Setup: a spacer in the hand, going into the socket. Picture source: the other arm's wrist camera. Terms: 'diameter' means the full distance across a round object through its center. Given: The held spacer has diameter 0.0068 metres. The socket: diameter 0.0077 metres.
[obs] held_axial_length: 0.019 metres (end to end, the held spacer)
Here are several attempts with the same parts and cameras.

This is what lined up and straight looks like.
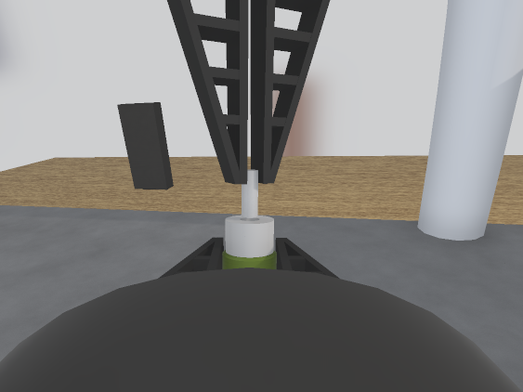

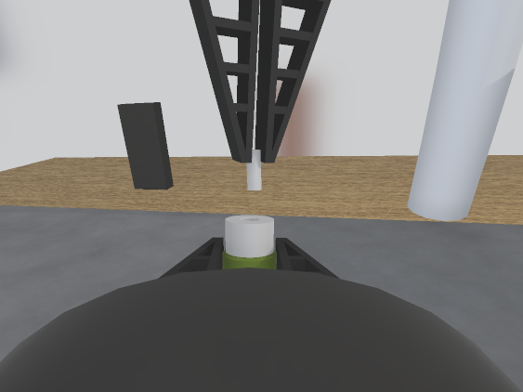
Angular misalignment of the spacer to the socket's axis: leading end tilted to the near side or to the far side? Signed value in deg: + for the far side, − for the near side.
-5

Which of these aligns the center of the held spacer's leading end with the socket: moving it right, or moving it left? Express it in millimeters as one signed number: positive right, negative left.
-2.2

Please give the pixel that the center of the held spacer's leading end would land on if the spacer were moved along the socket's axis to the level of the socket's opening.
(254, 209)

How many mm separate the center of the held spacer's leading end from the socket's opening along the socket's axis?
9.3 mm

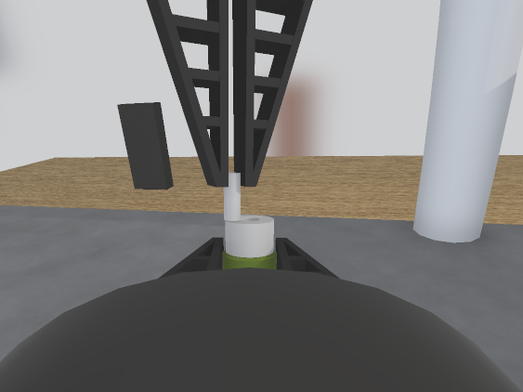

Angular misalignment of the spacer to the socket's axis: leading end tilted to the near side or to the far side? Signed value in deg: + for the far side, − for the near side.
-1

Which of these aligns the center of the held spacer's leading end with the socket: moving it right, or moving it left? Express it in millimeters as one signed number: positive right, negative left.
7.2

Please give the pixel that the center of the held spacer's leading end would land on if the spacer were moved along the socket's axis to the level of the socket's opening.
(232, 220)

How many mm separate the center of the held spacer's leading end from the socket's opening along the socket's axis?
0.2 mm

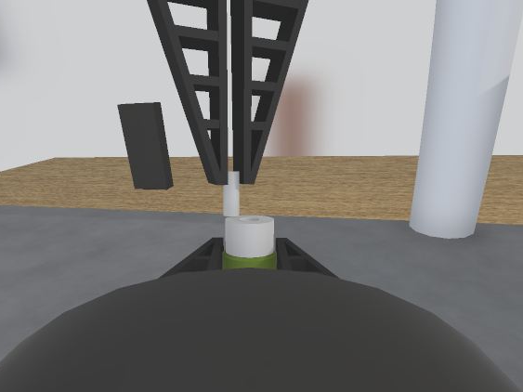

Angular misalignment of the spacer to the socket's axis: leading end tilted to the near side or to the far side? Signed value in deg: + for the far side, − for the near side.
-3

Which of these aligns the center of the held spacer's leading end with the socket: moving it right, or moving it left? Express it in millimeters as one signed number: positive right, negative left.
7.8

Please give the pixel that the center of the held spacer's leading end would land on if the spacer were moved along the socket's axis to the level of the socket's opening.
(231, 216)

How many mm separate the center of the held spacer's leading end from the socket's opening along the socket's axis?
0.3 mm

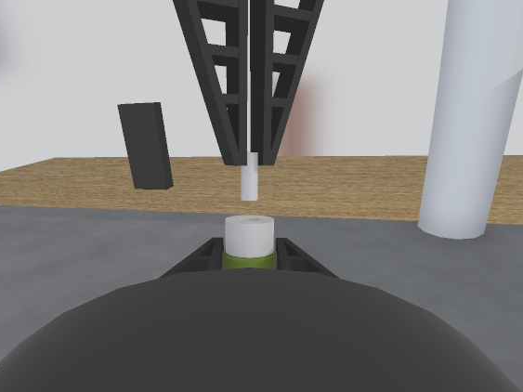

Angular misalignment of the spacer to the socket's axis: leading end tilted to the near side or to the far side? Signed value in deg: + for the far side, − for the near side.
0

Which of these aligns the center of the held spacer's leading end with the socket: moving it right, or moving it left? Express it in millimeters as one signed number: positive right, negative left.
0.2

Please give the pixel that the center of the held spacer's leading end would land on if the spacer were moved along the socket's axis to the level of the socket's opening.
(249, 219)

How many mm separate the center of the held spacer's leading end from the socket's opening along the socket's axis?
8.2 mm
